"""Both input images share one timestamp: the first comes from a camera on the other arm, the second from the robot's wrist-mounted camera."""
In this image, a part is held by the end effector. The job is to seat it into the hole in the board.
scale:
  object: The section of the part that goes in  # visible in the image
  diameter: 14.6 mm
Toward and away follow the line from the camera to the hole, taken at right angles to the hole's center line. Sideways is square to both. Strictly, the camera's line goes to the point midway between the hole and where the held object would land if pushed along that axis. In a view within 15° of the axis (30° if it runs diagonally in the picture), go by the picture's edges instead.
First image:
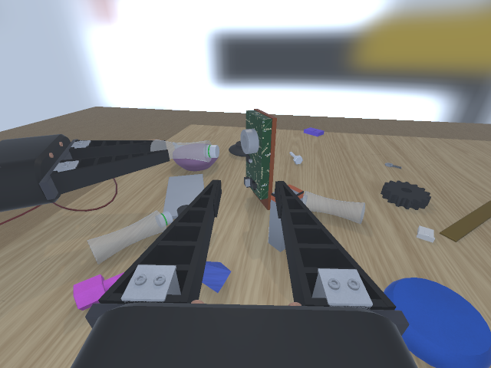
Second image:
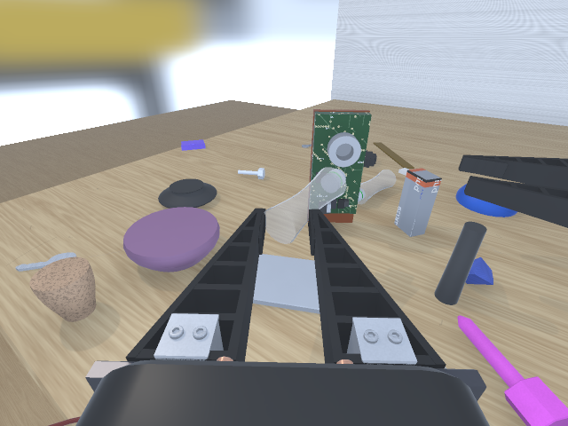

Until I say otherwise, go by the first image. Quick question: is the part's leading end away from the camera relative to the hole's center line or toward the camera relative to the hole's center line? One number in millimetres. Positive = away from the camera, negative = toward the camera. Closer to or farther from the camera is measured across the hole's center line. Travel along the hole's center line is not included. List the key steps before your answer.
The first image: tip at (217, 151), hole at (244, 142)
The second image: tip at (337, 177), hole at (344, 152)
Let g be the gap along the axis, d the offset away from the first image's camera, and s the offset downward in the first image
s ≈ 6.1 mm
In the first image it looks 32.0 mm out along the axis: 0.94 g + 0.34 d = 32.0
In the second image it looks -13.2 mm across the axis (right is positive): -0.99 d - 0.17 s = -13.2
Solving: g = 29.6 mm, d = 12.3 mm
=> 12.3

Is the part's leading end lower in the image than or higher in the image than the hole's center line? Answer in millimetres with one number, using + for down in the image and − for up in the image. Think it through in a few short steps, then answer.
Tip at (217, 151), hole at (244, 142)
Gap along the axis ≈ 29.5 mm
Pushed straight in, it lands at (241, 147)
Its miss has a component of 5.4 px down in the image
Scale that way ≈ 0.89 px/mm
Offset = 5.4 / 0.89 = 6.1 mm
=> 6.1

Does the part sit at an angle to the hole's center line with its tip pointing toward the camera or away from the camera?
toward

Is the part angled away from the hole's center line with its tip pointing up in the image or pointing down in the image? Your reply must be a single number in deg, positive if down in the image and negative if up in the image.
9

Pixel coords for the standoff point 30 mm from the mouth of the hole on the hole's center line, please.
(218, 145)

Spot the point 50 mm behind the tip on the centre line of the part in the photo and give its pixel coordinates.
(177, 150)

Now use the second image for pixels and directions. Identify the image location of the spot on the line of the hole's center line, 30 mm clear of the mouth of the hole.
(351, 165)

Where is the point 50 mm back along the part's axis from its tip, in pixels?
(303, 206)

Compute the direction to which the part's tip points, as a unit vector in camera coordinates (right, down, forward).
[0.58, -0.46, 0.67]

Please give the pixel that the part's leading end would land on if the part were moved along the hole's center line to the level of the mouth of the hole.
(332, 163)
